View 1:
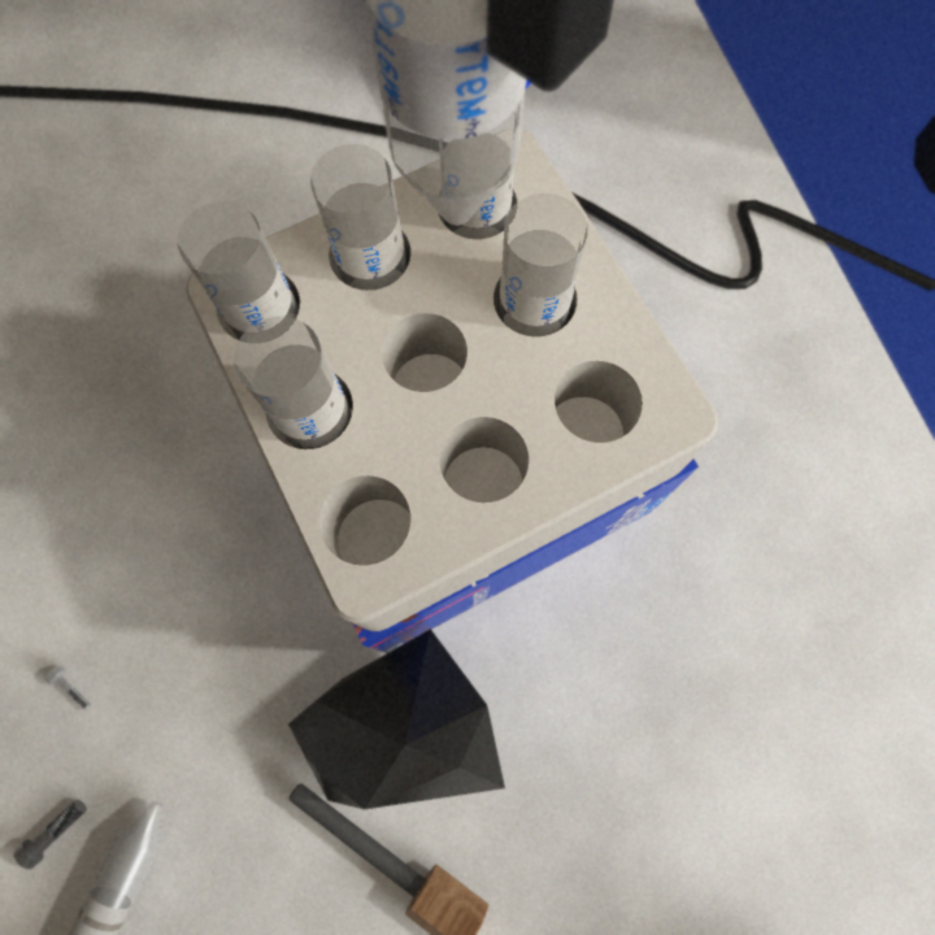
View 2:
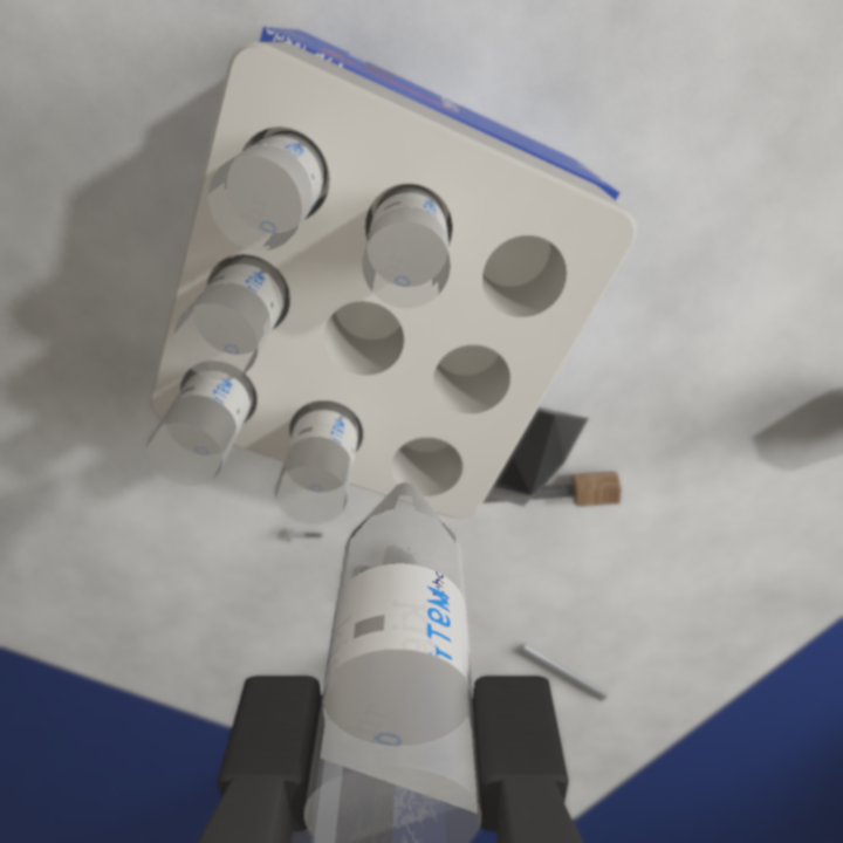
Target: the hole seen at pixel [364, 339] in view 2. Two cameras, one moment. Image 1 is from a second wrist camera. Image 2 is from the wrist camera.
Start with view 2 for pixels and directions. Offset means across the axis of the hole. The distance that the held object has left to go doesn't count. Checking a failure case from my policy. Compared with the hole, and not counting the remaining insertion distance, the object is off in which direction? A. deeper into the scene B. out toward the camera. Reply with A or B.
B
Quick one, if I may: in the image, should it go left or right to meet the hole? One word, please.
left
